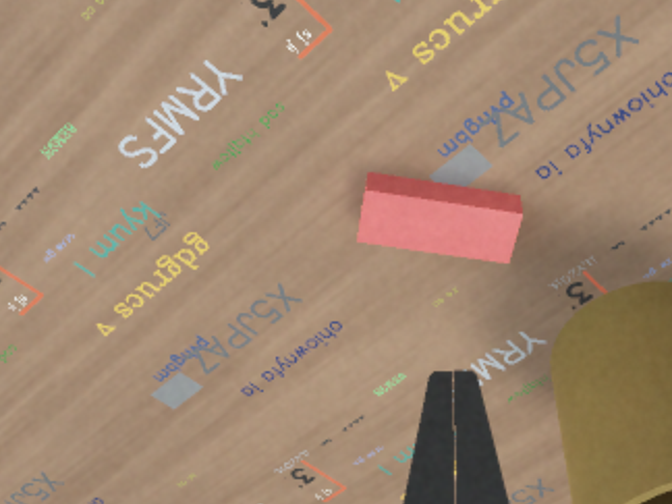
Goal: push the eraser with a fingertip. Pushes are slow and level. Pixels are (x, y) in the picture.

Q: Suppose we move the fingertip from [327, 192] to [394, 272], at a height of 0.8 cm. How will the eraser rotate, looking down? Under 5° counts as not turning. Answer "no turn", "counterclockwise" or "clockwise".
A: counterclockwise
